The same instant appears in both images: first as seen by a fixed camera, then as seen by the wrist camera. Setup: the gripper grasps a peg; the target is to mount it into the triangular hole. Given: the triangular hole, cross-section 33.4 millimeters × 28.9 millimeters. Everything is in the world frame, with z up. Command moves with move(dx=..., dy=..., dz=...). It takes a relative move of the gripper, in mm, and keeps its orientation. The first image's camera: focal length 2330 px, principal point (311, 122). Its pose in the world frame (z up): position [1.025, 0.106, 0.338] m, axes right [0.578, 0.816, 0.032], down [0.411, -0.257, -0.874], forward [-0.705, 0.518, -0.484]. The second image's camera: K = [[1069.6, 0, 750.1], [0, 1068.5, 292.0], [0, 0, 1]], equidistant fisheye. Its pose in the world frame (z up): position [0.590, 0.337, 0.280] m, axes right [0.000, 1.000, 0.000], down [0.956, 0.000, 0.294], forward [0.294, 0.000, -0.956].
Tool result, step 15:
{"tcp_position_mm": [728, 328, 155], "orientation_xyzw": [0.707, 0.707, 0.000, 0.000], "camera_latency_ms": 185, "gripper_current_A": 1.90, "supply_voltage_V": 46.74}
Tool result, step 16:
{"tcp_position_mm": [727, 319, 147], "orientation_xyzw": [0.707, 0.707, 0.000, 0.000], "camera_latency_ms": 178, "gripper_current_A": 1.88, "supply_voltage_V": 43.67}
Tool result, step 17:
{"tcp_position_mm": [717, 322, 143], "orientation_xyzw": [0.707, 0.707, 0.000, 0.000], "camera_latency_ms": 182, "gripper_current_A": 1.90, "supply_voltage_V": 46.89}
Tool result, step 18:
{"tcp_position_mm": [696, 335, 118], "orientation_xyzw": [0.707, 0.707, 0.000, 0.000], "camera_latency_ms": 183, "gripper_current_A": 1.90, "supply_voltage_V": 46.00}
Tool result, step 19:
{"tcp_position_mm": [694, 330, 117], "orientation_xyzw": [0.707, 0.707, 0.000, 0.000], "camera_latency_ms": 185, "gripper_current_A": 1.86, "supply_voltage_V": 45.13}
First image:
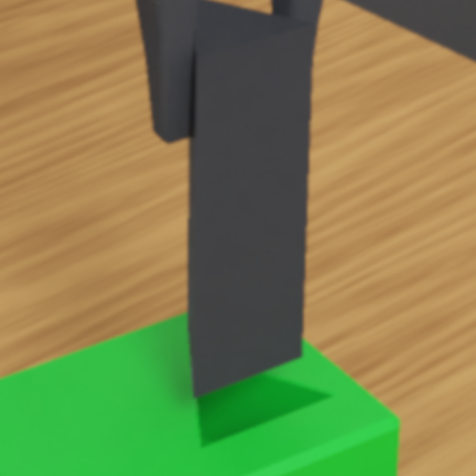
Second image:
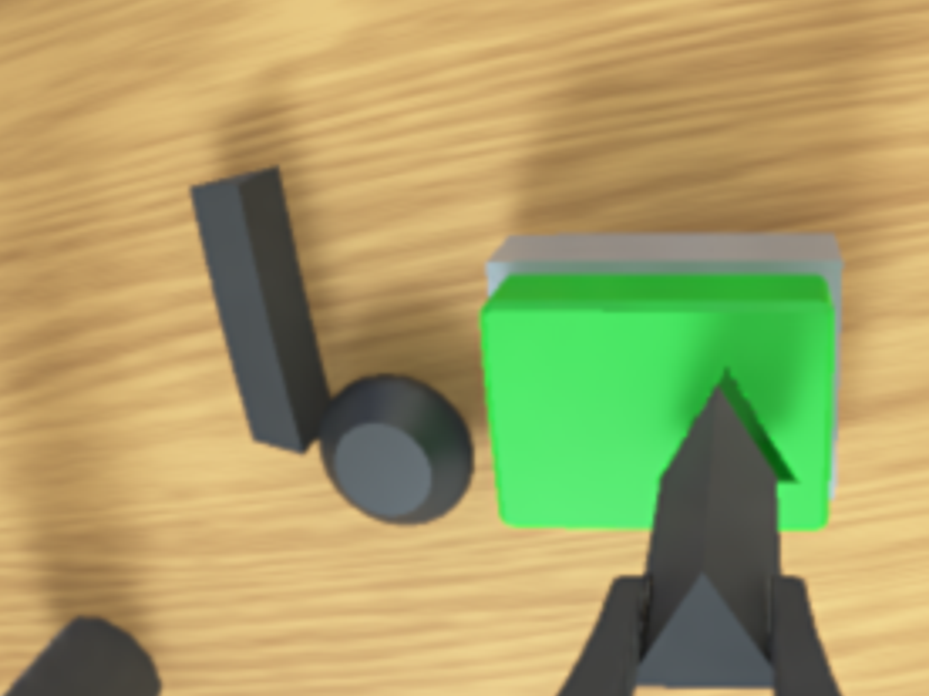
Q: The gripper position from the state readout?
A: [694, 330, 117]
